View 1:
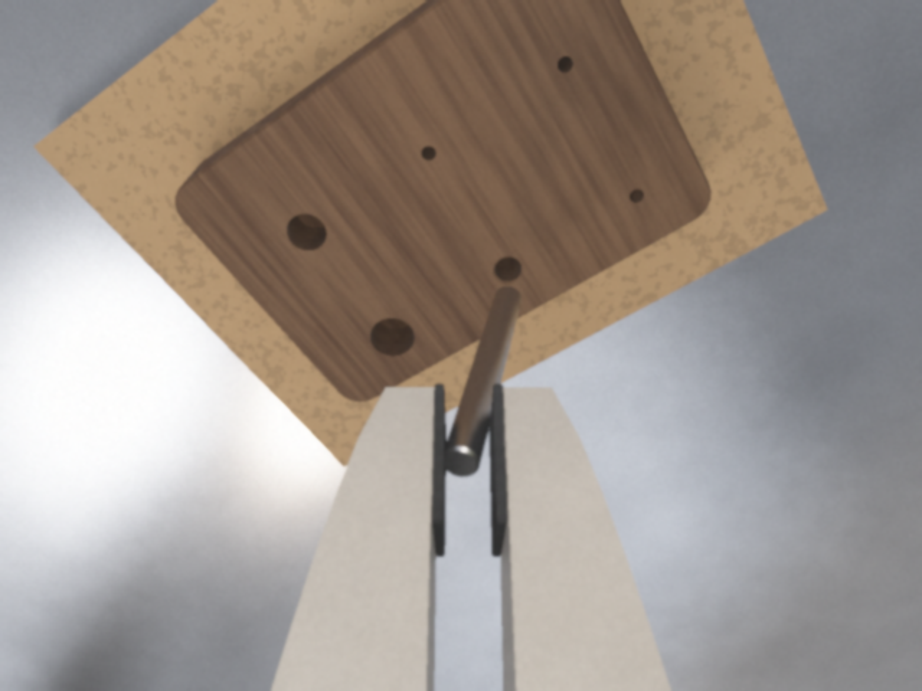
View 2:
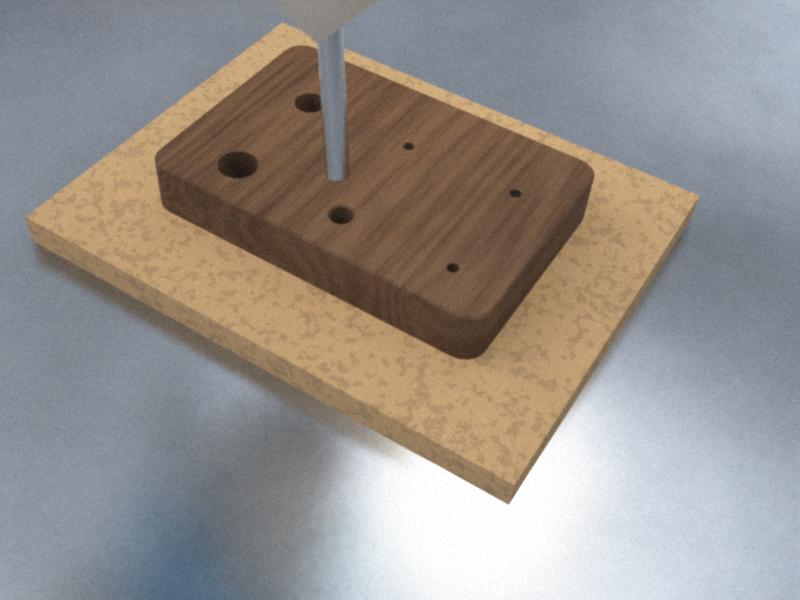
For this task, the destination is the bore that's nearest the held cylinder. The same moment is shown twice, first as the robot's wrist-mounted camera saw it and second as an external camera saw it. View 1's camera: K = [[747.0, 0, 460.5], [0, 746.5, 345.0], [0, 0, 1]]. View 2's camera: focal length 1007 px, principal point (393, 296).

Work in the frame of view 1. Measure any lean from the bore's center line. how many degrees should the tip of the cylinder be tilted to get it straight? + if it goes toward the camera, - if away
+4°
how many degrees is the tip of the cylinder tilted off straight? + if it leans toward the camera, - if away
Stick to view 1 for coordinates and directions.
-4°
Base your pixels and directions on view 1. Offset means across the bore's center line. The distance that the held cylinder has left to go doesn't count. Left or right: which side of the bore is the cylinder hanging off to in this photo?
left
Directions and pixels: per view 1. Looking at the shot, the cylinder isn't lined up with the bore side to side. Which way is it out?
Left
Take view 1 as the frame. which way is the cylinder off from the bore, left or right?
left
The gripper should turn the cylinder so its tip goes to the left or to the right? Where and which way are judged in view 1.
So the tip goes to the left.
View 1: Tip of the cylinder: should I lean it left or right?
Left.
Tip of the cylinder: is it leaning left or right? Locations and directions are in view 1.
Right.
